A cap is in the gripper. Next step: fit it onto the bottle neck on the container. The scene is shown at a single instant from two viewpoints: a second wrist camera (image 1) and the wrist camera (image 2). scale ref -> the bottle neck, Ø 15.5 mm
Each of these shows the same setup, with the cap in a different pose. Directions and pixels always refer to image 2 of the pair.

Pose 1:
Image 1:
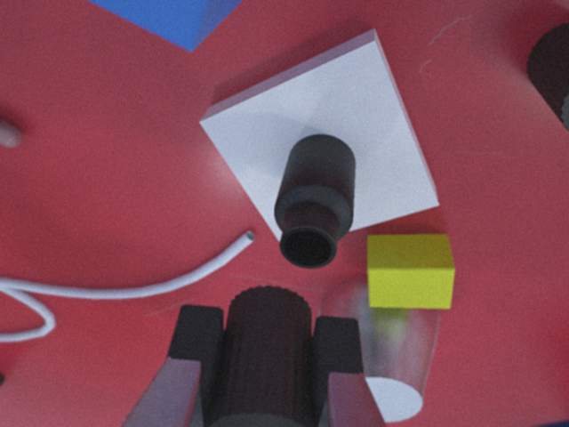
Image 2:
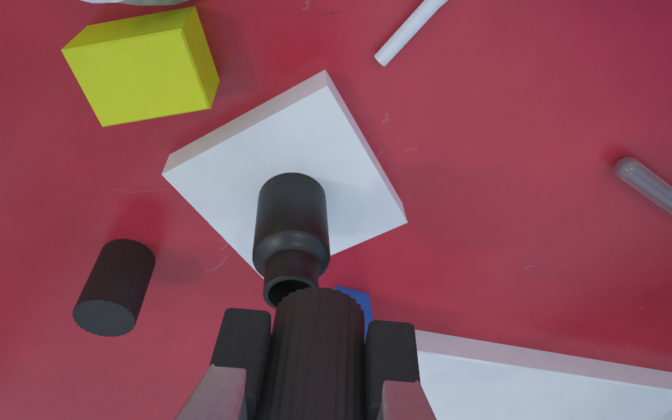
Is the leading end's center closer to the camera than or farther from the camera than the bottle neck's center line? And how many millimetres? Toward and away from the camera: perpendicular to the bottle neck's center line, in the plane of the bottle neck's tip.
9.6 mm closer

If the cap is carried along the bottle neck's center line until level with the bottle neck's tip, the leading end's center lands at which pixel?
[317, 270]

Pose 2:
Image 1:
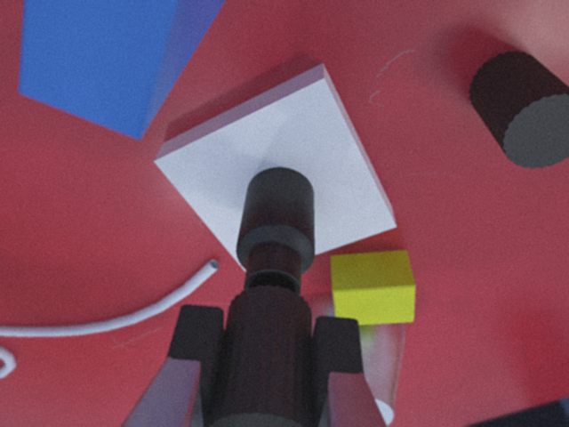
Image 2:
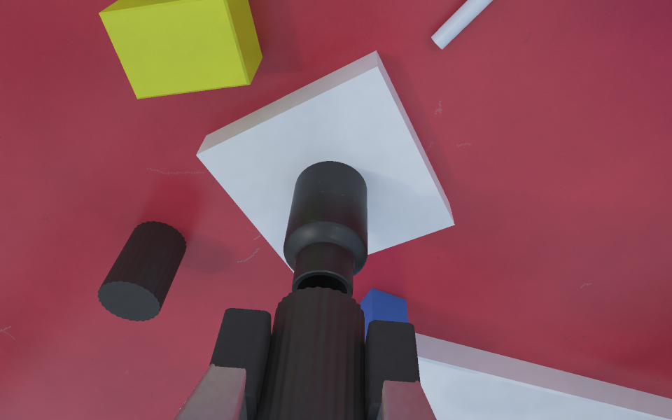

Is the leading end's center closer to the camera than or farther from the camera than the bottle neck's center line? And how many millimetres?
0.0 mm

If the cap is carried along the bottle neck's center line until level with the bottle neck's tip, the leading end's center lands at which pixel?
[322, 292]

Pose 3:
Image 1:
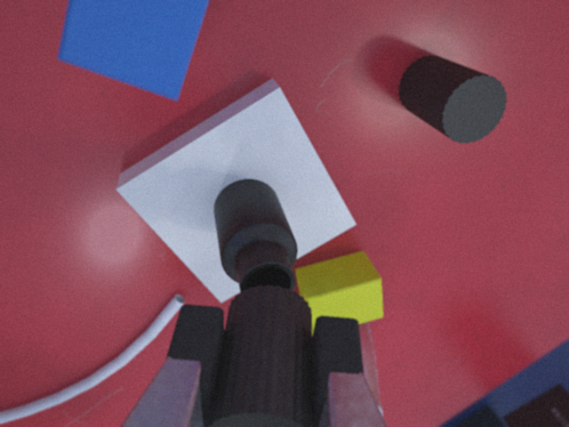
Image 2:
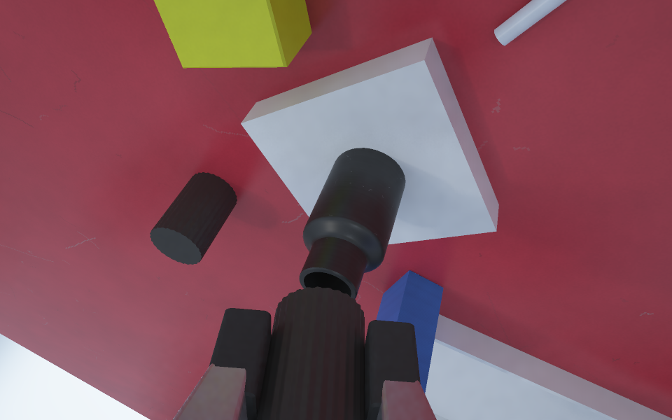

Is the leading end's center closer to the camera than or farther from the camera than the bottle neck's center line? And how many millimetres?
1.5 mm closer

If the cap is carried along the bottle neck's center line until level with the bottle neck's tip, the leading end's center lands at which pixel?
[331, 285]

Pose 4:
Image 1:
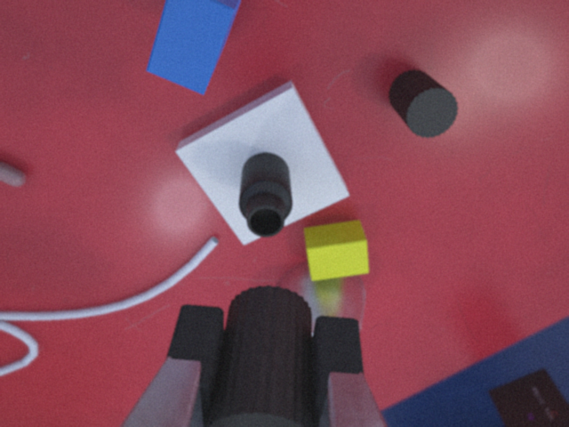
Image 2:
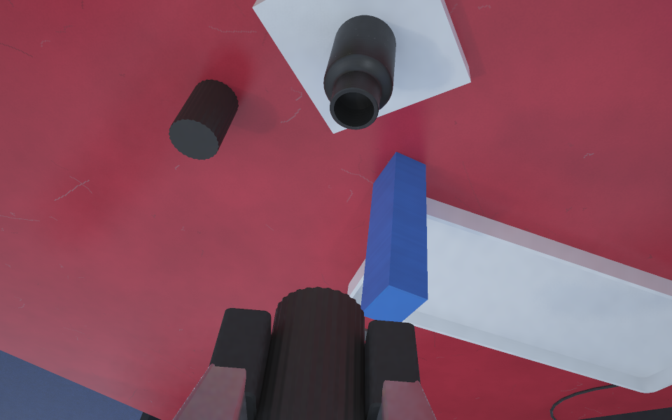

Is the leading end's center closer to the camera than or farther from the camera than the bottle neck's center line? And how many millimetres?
14.6 mm farther

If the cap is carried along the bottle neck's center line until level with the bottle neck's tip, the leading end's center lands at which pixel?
[348, 146]

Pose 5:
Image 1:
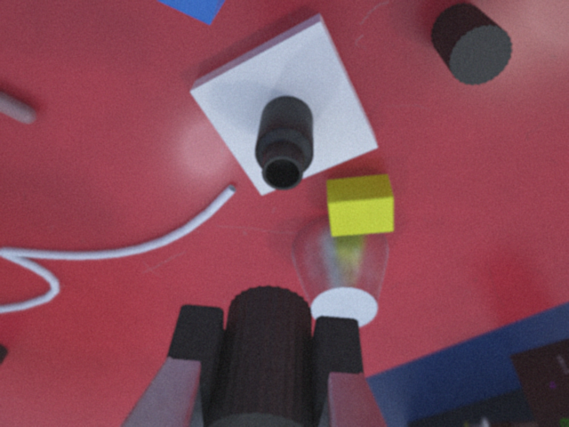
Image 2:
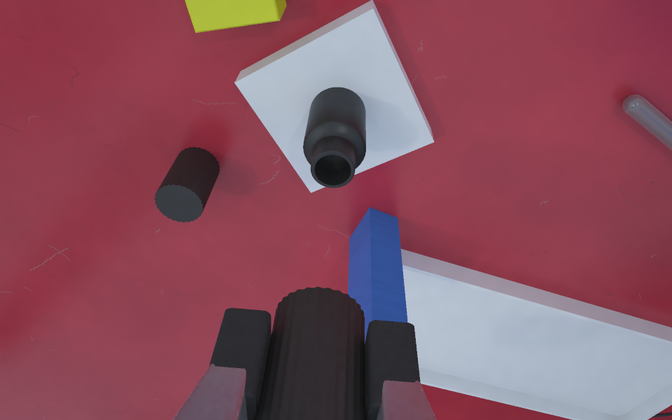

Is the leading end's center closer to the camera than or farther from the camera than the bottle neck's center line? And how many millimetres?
0.4 mm closer

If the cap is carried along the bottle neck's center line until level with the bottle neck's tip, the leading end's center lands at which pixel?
[332, 169]

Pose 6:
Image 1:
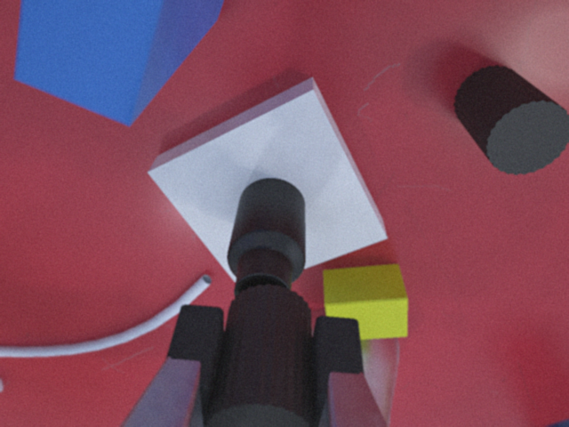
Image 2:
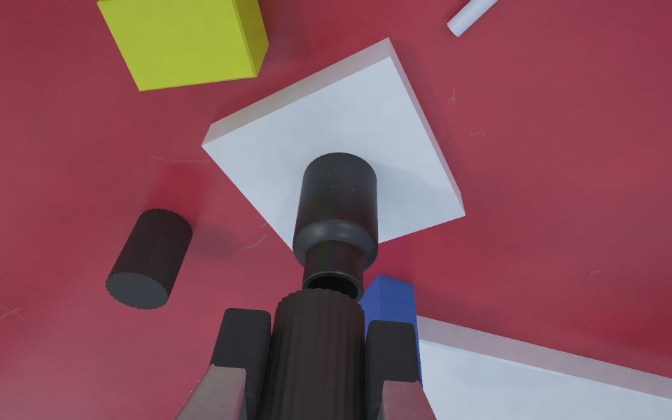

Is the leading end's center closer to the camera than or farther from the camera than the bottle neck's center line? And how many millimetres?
0.4 mm farther

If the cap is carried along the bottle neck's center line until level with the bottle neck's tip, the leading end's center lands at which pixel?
[322, 291]
